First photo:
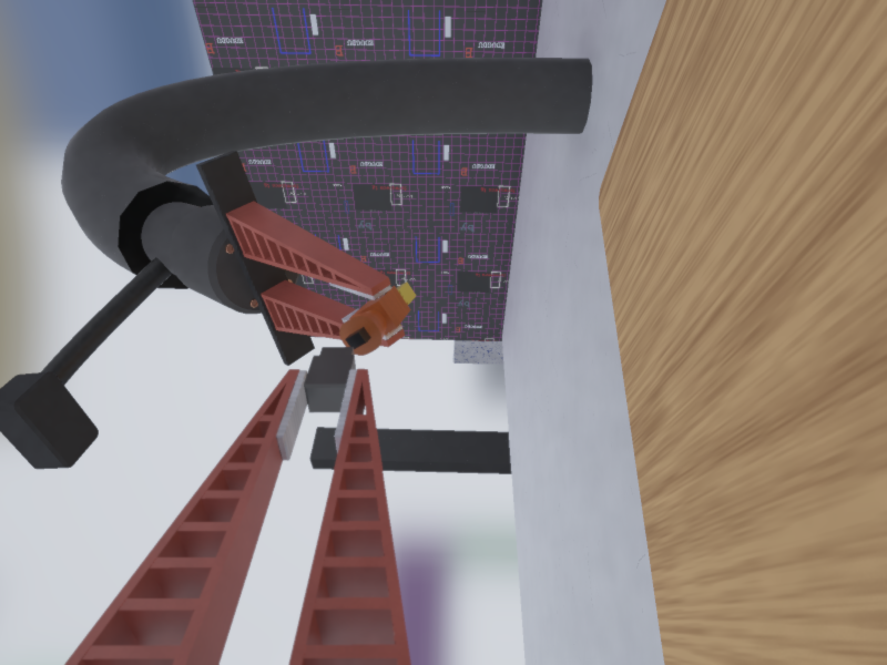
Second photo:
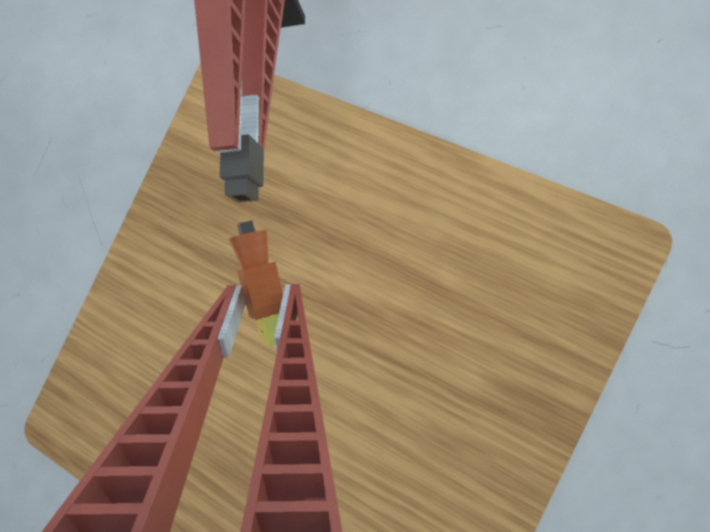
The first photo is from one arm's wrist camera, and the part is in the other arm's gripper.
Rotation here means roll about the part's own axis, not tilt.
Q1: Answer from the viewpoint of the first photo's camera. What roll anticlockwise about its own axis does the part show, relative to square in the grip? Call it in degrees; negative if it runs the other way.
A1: 25
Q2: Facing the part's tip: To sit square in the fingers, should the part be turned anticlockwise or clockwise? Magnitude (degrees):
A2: clockwise, 25°
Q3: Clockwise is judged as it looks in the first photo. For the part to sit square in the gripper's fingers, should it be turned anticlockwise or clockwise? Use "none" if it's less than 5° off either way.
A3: clockwise
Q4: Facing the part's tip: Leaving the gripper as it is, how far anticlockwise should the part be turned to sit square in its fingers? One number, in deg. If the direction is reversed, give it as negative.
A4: -25
